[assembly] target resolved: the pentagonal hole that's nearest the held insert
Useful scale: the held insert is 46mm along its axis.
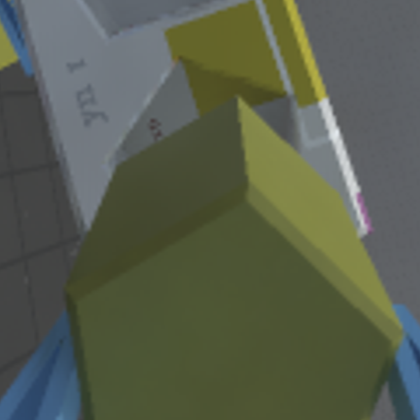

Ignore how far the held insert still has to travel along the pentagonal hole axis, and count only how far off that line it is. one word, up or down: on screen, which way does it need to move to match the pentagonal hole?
up
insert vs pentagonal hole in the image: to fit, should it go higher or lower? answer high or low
high
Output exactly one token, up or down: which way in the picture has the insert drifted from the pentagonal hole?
down
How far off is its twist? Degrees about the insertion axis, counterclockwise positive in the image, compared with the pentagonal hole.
-26
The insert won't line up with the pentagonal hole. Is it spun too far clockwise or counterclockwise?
It's spun 26° too far clockwise.
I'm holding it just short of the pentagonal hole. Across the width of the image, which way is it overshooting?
To the right.
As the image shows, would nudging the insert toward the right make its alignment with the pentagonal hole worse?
Yes
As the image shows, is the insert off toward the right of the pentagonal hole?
Yes
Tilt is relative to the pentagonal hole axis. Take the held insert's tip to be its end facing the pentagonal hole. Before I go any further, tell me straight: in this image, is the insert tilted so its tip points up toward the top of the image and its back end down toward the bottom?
Yes
